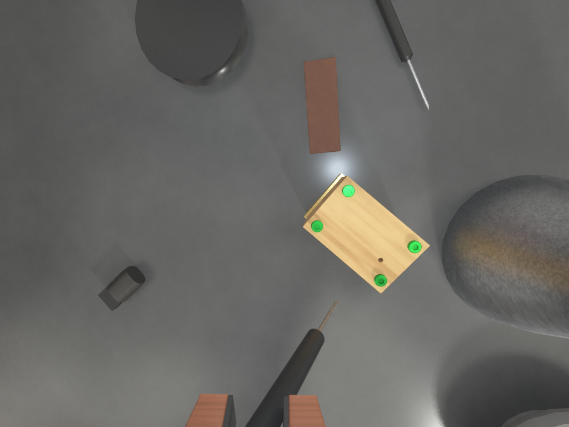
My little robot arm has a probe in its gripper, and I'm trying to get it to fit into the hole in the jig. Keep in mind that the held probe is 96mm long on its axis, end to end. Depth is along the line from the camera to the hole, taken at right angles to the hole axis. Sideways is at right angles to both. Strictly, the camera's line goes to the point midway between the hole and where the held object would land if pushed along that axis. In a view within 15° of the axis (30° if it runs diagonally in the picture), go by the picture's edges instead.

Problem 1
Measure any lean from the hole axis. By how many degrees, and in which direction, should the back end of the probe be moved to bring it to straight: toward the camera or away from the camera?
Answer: 7°, away from the camera
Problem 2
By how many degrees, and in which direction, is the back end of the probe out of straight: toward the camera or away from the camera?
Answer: 7°, toward the camera
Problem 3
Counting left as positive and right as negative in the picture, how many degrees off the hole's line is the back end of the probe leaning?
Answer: 16°
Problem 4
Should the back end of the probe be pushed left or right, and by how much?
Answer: Right, 16°
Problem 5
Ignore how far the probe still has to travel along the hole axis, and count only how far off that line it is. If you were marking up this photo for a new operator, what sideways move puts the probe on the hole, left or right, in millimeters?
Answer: Right, 29 mm
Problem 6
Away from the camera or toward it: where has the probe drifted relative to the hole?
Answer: Away from it
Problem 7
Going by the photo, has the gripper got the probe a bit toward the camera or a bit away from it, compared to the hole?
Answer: A bit away from the camera, 15 mm.
